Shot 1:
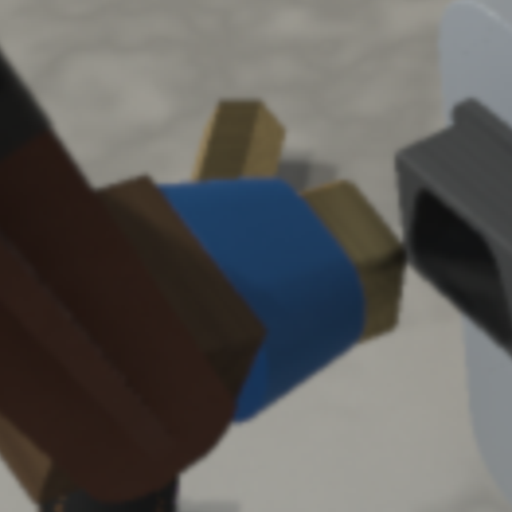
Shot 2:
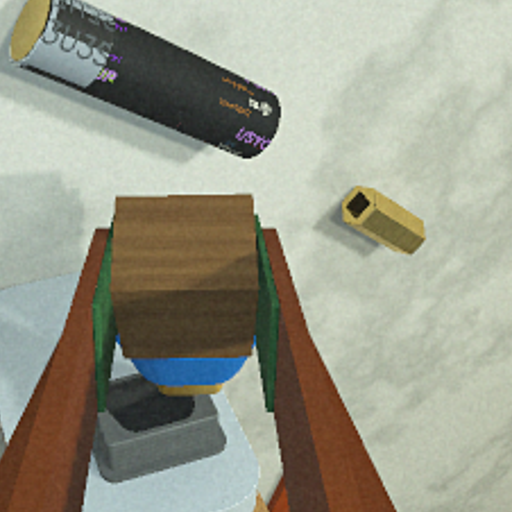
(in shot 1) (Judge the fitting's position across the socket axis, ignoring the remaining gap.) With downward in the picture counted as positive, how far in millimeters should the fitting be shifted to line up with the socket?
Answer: +6.5 mm

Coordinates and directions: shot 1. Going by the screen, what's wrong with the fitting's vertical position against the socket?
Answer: It's high

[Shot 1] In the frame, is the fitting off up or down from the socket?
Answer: up

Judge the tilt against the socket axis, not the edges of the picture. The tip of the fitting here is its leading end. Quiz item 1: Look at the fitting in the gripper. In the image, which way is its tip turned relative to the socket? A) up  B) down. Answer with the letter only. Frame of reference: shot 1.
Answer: B

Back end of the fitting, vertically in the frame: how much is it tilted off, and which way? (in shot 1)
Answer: 5°, up

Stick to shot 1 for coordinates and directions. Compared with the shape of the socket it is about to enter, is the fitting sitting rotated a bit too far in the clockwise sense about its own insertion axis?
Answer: Yes

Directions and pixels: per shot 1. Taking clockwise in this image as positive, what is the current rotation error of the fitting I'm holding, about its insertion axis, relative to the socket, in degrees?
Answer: +20°

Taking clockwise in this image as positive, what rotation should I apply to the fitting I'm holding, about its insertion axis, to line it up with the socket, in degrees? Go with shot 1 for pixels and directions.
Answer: -20°

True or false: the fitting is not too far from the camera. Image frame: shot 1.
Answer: False

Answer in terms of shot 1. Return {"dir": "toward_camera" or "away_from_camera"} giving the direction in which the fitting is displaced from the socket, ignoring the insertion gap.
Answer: {"dir": "away_from_camera"}

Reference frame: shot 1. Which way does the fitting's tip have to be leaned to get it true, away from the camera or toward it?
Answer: Toward

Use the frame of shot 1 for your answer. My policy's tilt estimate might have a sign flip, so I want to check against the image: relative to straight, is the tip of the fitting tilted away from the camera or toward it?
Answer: The tip is tilted away from the camera.
